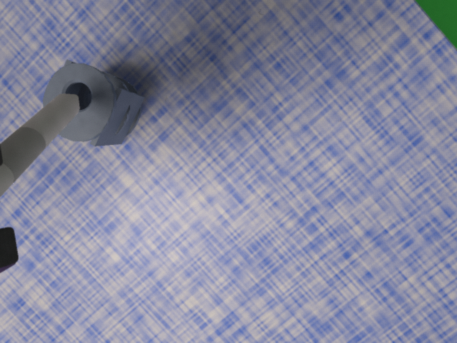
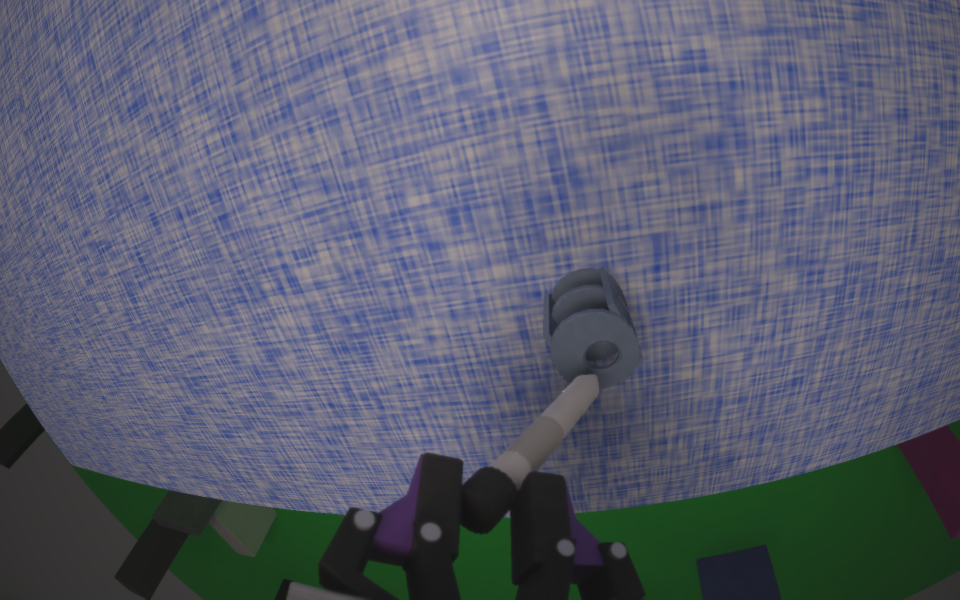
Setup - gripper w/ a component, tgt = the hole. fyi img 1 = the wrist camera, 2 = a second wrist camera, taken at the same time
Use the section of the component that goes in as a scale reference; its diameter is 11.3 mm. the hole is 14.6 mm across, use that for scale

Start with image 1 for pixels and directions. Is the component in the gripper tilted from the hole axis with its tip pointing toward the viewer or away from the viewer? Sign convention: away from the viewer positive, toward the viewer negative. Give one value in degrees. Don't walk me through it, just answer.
10
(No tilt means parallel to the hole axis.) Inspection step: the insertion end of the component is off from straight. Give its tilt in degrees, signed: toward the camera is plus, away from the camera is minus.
-10°
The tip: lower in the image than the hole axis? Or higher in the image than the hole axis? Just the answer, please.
lower
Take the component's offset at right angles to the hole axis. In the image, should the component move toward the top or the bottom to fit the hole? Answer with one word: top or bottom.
top
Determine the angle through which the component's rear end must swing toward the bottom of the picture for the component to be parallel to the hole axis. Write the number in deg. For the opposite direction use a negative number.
-26
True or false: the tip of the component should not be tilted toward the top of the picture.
True
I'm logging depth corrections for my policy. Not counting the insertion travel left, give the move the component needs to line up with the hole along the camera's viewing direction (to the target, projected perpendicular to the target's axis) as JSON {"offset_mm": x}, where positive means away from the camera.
{"offset_mm": 4.9}
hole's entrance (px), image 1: (77, 95)
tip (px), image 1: (75, 97)
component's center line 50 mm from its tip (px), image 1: (22, 147)
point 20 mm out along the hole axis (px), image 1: (54, 90)
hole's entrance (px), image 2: (602, 357)
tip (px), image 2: (594, 377)
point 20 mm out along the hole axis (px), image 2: (607, 387)
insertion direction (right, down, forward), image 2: [0.13, -0.48, 0.87]
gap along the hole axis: 10.3 mm
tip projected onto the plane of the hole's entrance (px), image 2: (592, 362)
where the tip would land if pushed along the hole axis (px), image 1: (85, 99)
